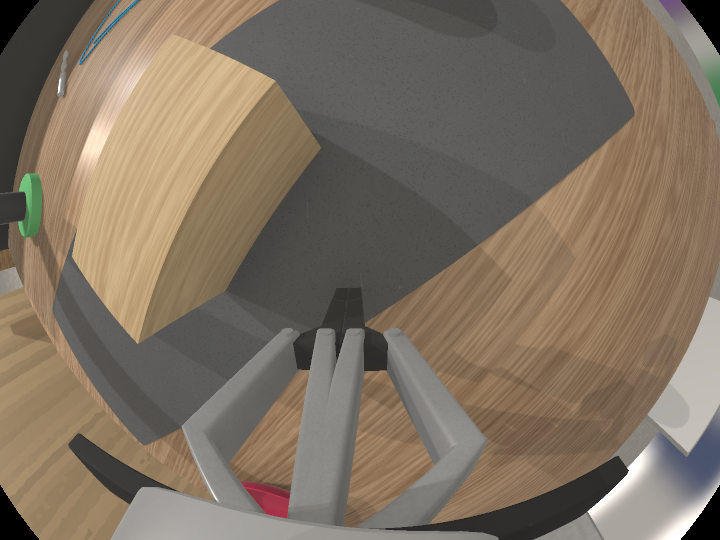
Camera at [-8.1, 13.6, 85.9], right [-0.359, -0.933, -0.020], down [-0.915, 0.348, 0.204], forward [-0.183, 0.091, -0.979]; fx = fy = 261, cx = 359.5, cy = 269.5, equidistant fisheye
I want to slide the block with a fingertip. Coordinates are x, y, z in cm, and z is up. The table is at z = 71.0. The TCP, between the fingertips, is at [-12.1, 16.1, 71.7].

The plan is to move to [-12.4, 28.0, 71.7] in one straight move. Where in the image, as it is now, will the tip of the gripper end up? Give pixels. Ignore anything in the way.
[201, 352]

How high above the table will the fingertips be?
0.7 cm

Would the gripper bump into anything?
No.
